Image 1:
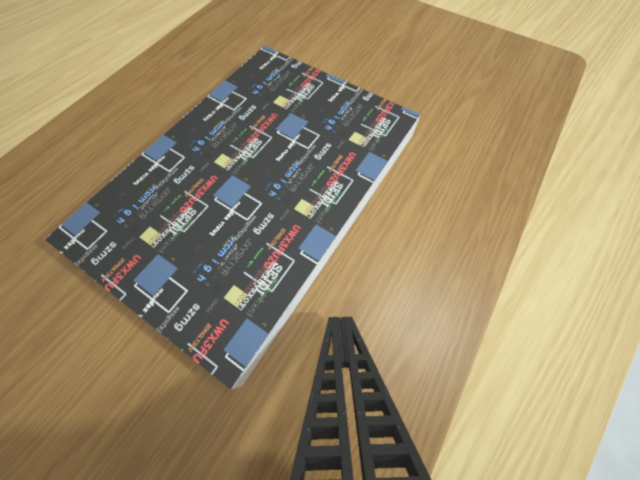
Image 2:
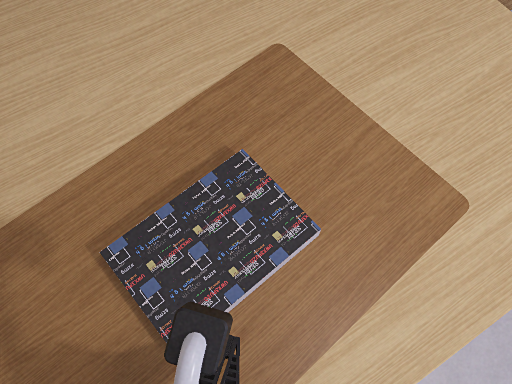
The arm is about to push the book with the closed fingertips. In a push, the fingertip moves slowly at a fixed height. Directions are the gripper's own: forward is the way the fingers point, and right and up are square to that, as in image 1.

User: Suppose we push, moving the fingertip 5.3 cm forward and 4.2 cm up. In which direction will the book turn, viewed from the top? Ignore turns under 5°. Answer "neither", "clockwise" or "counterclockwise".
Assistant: counterclockwise
